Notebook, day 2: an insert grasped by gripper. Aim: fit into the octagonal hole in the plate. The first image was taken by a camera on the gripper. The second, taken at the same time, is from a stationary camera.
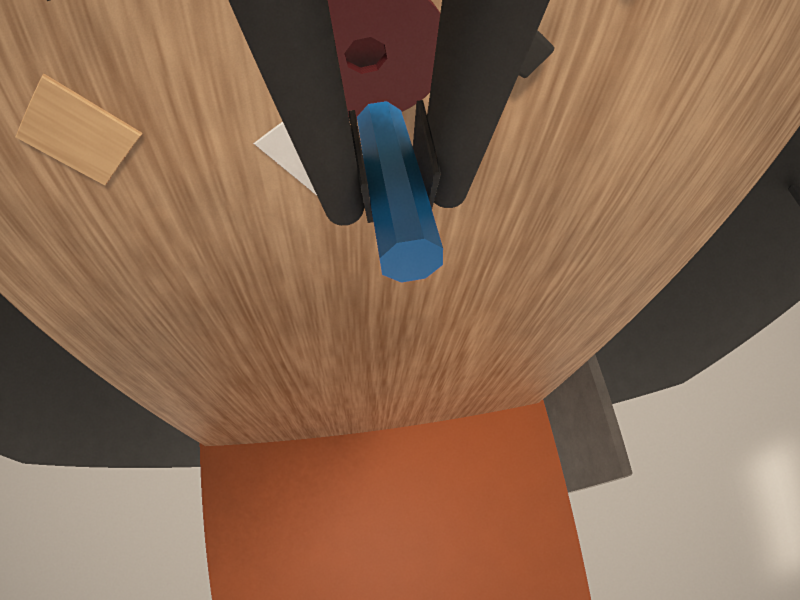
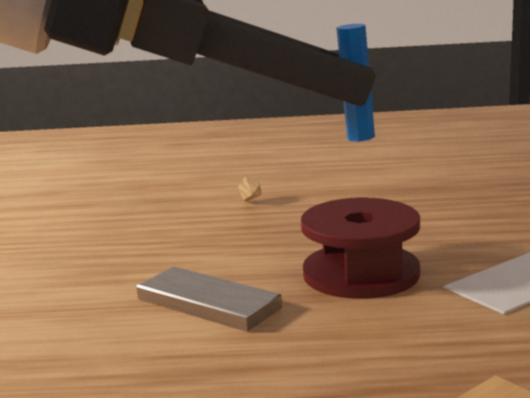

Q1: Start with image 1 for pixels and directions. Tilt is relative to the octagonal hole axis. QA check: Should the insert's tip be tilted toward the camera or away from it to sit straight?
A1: The tip should be tilted 4° toward the camera.
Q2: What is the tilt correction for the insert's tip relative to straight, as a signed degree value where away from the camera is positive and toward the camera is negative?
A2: -4°
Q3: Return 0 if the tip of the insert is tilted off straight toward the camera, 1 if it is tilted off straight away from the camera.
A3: 1
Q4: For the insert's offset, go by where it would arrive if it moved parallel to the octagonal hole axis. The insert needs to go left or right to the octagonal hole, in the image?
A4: Right
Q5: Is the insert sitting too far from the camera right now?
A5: Yes
